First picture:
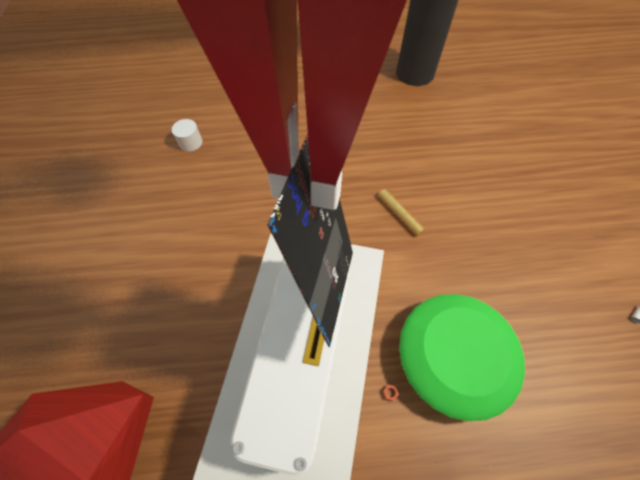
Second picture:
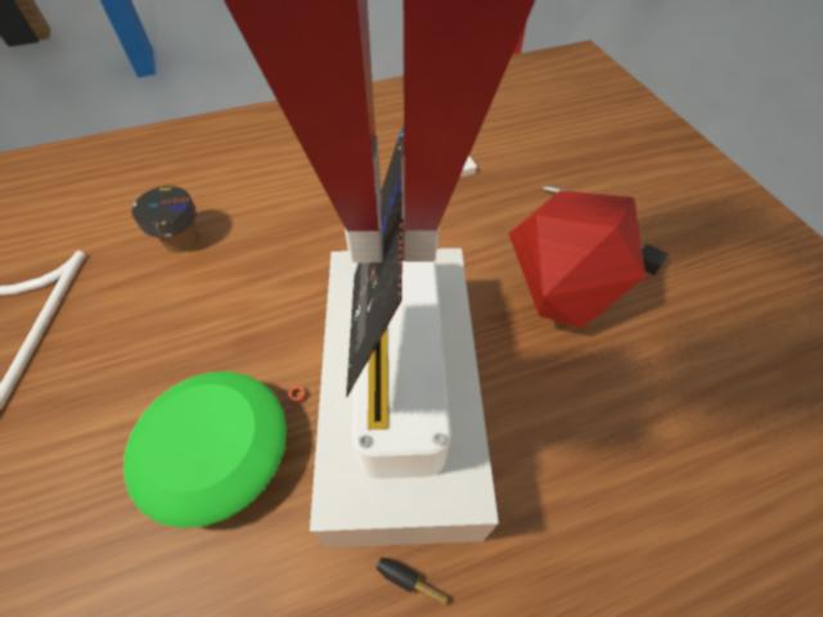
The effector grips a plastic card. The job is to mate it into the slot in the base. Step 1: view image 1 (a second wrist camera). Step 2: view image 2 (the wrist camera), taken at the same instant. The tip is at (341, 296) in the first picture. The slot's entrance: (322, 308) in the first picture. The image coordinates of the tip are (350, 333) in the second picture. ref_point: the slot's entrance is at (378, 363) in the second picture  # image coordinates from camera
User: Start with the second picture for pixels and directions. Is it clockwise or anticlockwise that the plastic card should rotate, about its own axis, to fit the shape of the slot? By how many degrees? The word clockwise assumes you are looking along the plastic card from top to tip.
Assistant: 1° anticlockwise
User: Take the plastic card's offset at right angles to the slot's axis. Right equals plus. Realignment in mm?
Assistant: 10 mm
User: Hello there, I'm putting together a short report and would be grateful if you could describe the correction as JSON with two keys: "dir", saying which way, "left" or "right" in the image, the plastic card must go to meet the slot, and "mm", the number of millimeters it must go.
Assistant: {"dir": "right", "mm": 10}
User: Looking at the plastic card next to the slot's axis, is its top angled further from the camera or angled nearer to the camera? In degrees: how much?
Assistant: 11° nearer
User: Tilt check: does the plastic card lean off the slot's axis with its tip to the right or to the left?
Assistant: Left
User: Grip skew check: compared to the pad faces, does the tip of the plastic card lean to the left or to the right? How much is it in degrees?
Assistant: 15° left
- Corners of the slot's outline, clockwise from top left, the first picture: (329, 263), (334, 264), (314, 359), (309, 358)
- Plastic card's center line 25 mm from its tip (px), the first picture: (332, 268)
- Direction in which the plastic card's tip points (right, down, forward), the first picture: [0.22, 0.63, 0.75]
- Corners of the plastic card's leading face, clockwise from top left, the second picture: (353, 278), (355, 278), (347, 394), (345, 394)
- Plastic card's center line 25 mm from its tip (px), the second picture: (361, 307)
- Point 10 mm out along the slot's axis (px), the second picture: (376, 352)
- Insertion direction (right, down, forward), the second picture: [0.00, 0.57, 0.82]
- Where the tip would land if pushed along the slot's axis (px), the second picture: (356, 364)
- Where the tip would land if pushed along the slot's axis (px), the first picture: (339, 311)
